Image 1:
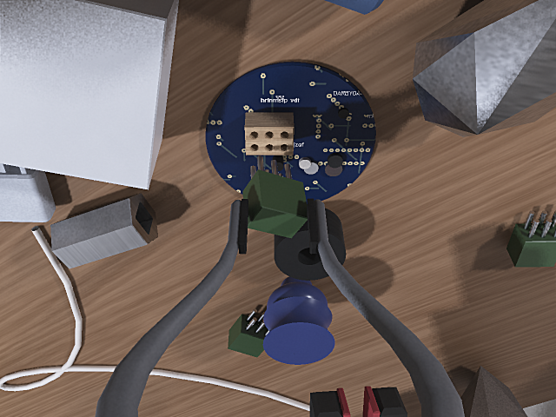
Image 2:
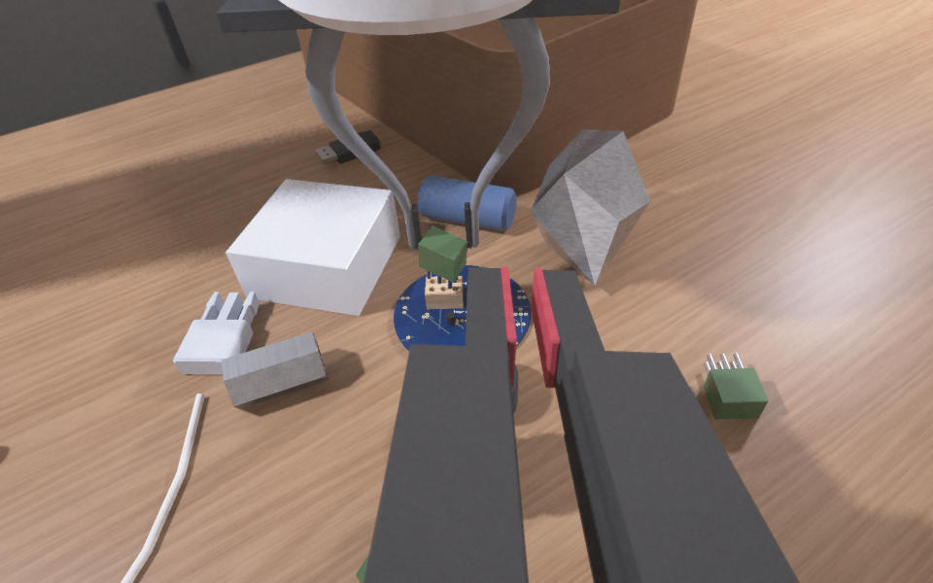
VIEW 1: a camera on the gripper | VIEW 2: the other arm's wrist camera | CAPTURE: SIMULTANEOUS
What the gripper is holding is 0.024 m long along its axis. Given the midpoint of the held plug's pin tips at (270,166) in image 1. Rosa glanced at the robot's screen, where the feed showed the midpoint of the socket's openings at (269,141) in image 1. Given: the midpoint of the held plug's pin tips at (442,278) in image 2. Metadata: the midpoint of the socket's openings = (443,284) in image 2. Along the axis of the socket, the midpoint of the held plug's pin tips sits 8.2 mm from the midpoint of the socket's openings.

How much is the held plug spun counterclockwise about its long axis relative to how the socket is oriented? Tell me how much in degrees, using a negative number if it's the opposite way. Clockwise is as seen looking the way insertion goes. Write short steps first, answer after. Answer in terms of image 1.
Across its leading end, its midline runs from (254,162) to (285,171)
Matched to the socket, that would run from (252,167) to (287,165)
So it's rolled about 27° clockwise
Final answer: -27
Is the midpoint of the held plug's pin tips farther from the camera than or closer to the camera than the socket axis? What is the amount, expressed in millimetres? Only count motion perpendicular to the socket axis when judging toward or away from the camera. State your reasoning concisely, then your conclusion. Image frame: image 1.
Image 1: leading end at (270,166), socket at (269,141)
Image 2: leading end at (442,278), socket at (443,284)
Let g be the gap along the axis, d the offset away from image 1's camera, and s the offset to the right in image 1
s ≈ 0.3 mm
In image 1 it looks 8.2 mm out along the axis: 0.56 g + 0.83 d = 8.2
In image 2 it looks 2.9 mm out along the axis: 0.72 g - 0.69 d - 0.09 s = 2.9
Solving: g = 8.2 mm, d = 4.3 mm
Final answer: farther, 4.3 mm
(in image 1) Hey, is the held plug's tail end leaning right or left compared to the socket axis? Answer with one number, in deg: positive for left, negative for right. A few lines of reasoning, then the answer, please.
Leading end at (270,166)
20 mm back along its center line: (276,213)
If it were straight, that would be at (269,205)
The difference has a component of 6.5 px right
At about 3.25 px/mm, that's 6.5 / 3.25 = 2.0 mm
Its tail end leans asin(2.0 / 20) = 6° that way, so its leading end points left
Final answer: -6
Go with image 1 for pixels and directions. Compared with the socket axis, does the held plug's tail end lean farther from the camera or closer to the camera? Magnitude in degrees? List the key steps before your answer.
If it were straight, the held plug would be seen about 37° from end-on
It's seen about 47° from end-on
Its tail end leans 47 - 37 = 10° farther from the camera, so its leading end points closer to the camera
Final answer: farther, 10 deg
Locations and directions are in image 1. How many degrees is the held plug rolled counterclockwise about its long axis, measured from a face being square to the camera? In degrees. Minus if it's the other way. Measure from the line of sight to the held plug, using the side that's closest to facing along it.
-33
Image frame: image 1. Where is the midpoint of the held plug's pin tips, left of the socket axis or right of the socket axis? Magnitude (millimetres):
right, 0.3 mm
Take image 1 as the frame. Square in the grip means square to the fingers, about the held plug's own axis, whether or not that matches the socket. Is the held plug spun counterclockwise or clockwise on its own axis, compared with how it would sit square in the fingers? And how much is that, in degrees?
clockwise, 28 deg
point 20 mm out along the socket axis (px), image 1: (269,178)
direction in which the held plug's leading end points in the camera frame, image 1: [-0.10, -0.78, 0.62]
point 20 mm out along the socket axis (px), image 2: (440,250)
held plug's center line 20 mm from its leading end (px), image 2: (443,248)
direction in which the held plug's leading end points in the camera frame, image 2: [-0.04, 0.57, 0.82]
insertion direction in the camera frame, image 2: [0.05, 0.71, 0.70]
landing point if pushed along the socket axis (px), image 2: (444,291)
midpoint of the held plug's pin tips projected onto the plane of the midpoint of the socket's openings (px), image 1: (270,152)
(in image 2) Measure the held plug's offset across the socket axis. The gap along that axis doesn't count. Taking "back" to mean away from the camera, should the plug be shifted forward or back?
back
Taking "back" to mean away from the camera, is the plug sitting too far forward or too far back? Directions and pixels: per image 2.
too far forward
